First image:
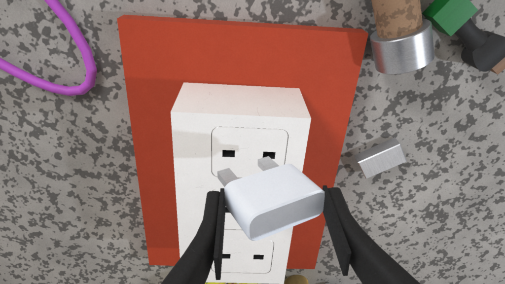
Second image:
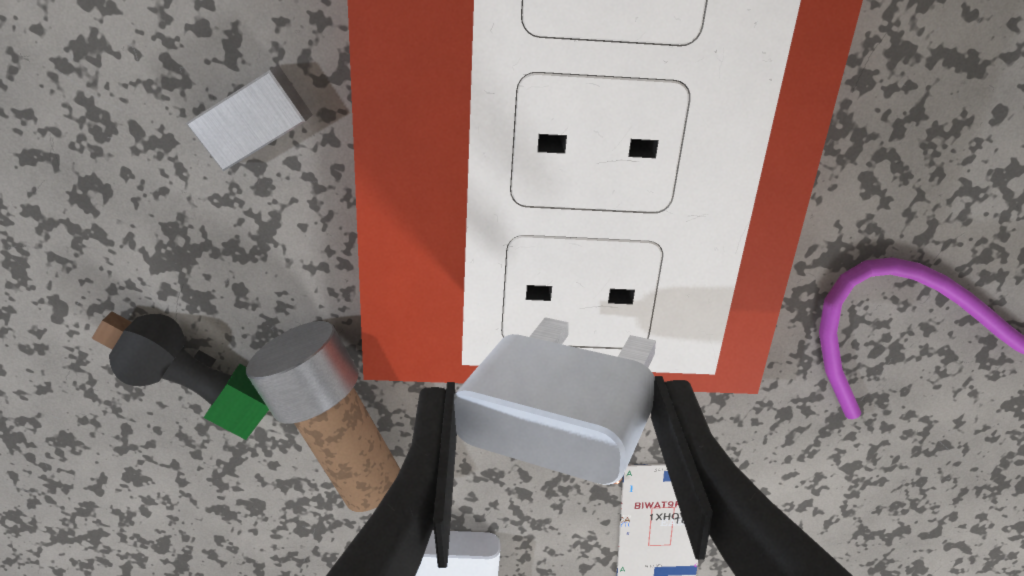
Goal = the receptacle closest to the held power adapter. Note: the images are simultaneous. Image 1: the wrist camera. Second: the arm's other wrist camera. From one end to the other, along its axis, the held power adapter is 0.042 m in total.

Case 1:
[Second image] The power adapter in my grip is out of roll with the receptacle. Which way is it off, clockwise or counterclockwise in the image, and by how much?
Counterclockwise, by 5°.
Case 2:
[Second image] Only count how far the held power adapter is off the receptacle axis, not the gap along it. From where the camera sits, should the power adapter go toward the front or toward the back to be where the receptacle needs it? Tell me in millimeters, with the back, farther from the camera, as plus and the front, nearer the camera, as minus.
-3.6 mm
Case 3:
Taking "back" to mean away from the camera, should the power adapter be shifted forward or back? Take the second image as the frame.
forward
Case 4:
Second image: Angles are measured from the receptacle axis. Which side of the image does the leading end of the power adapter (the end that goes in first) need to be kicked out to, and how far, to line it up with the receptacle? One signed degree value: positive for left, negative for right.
26°
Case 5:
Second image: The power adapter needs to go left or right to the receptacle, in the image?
Left
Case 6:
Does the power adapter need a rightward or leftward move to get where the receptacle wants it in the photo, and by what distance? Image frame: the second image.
Leftward, 2.0 mm
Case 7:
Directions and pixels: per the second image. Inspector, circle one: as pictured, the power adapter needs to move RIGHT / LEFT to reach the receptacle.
Left
